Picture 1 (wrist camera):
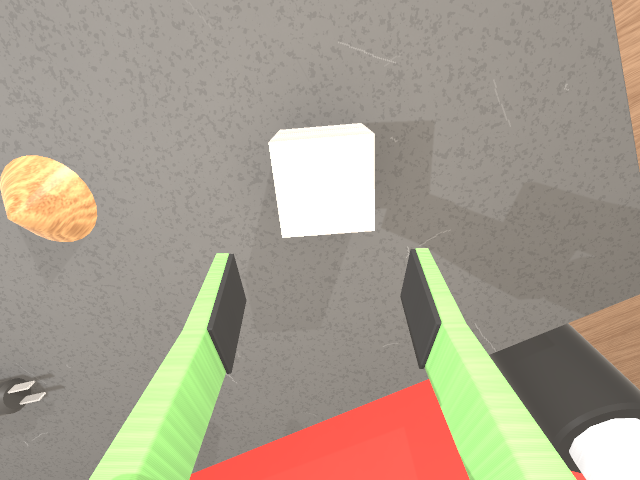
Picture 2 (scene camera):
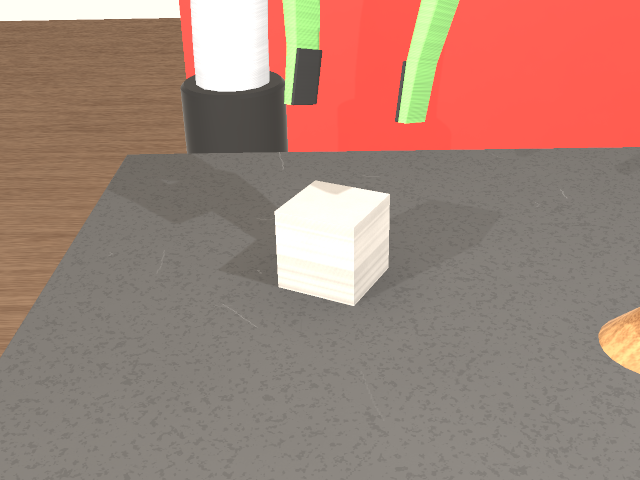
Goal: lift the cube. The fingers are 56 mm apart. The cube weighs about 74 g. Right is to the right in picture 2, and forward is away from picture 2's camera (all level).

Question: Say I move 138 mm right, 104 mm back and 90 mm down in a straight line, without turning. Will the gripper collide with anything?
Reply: Yes
